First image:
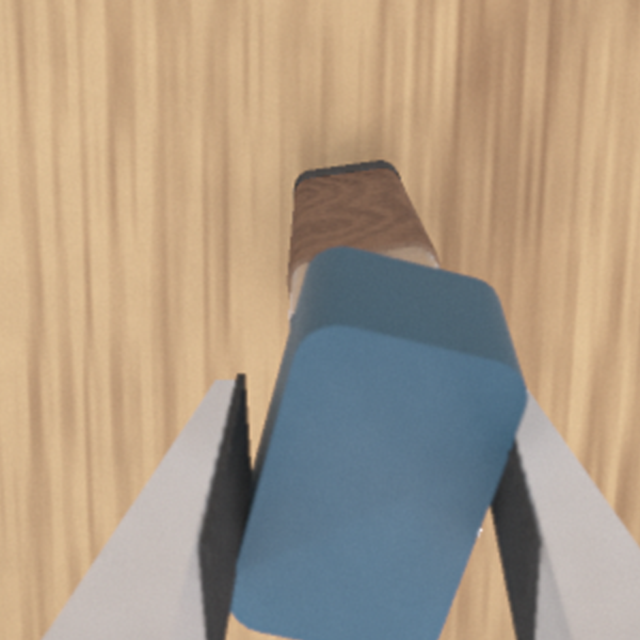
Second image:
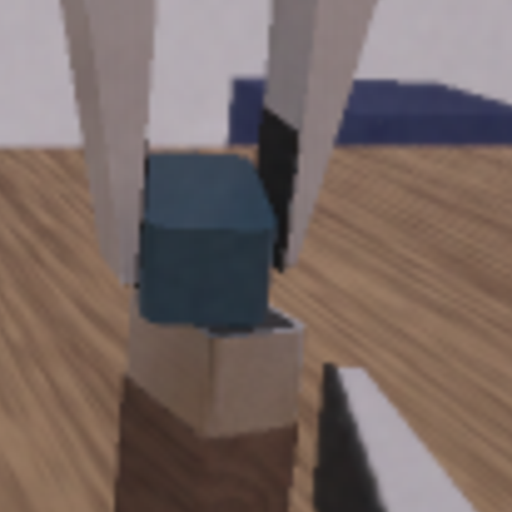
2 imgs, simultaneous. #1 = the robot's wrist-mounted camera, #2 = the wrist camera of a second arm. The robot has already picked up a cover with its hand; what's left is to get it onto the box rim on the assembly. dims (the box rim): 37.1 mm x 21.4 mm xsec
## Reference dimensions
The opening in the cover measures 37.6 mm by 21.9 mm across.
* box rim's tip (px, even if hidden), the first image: (387, 429)
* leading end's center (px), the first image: (369, 401)
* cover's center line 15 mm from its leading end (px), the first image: (371, 477)
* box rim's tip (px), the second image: (215, 305)
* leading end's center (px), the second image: (194, 280)
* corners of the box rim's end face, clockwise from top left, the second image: (125, 282), (216, 275), (312, 329), (214, 340)
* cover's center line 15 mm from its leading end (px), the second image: (200, 210)
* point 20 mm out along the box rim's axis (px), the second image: (223, 206)
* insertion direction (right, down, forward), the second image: [-0.05, 0.98, 0.17]
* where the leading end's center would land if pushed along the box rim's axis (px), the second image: (193, 297)
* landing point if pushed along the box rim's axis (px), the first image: (368, 390)

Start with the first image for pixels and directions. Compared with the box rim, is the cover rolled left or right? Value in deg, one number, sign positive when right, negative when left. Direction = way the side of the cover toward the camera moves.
22

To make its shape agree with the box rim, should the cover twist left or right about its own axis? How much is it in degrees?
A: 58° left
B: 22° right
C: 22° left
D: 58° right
C

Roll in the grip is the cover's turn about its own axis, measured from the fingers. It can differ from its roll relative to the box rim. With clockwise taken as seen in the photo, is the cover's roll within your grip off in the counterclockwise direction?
No

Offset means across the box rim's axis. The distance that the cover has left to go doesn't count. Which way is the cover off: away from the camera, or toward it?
toward

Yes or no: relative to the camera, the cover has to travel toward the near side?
No

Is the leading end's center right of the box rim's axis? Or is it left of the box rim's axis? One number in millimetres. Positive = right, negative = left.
-1.7

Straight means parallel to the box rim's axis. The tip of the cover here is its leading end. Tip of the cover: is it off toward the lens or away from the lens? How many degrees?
Toward the lens, 8°

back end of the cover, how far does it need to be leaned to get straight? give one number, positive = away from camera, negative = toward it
-8°

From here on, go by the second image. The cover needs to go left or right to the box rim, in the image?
Right

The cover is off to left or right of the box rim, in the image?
Left
